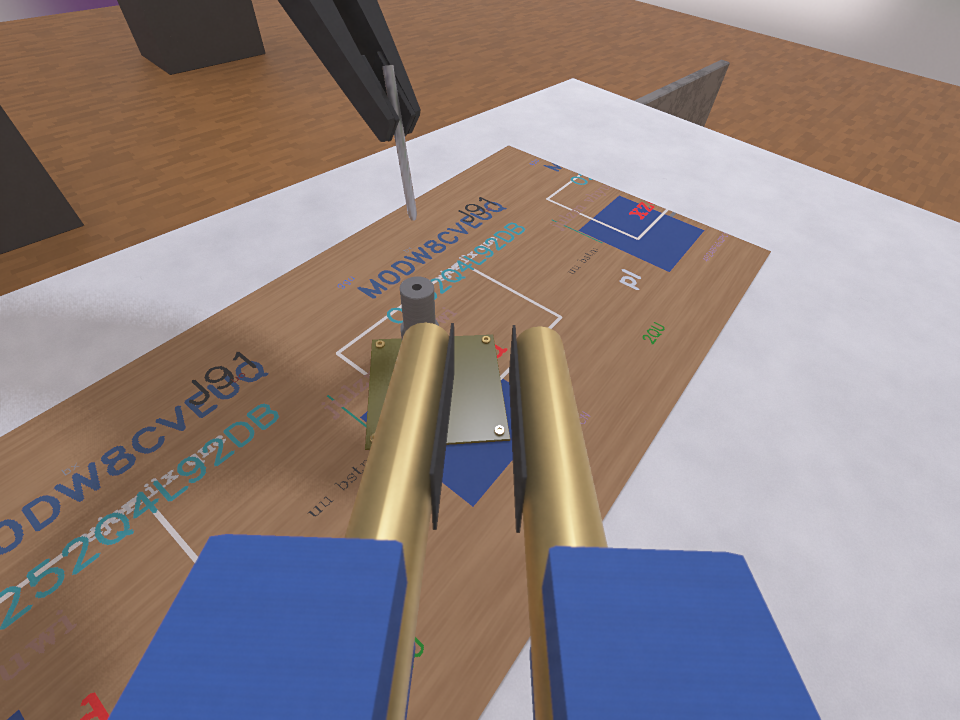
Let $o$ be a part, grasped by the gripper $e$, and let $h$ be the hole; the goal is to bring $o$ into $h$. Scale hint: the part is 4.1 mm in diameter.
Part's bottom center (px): (413, 219)
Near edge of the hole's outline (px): (417, 290)
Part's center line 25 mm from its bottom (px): (403, 159)
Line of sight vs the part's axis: 75 degrees
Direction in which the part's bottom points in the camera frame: [0.09, 0.83, 0.54]
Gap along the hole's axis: 38.5 mm
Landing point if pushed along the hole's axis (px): (418, 286)

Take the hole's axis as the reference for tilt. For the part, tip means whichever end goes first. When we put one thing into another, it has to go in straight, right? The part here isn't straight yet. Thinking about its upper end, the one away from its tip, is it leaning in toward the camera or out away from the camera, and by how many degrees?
Out away from the camera, 18 degrees.

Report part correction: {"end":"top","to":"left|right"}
{"end":"top","to":"right"}
